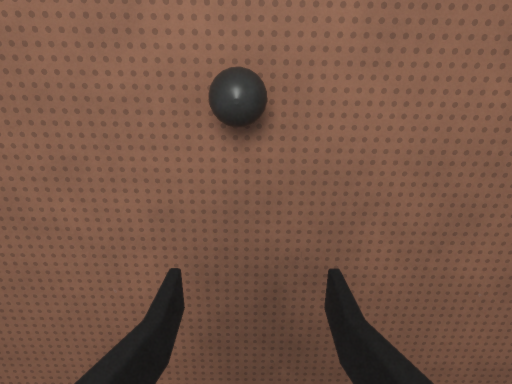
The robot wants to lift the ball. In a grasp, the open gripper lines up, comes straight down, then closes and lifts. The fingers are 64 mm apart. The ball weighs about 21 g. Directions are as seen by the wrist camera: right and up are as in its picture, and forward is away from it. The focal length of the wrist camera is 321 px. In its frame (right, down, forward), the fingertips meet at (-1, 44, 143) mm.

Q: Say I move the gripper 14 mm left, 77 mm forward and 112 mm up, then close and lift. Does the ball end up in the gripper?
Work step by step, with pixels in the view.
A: Open fingertips: (188, 92) and (281, 93)
Their height above the table: 20 mm
Way in: clear.
The fingers overlap it by 20 mm from their tips.
Width at the pads: 40 mm
Once gripped, the pads press on it head-on.
Weight: about 21 g
Center of mass: (238, 97), 3 mm horizontally from the middle of where it's gripped
The pads can hold that.
Answer: Yes.
